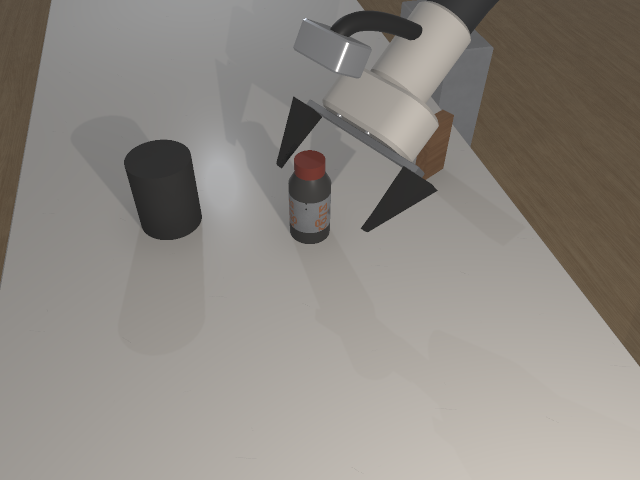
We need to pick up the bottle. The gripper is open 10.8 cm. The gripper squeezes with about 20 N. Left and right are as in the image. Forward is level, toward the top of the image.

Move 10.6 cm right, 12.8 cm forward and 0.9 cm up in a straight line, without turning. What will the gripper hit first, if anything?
Nothing
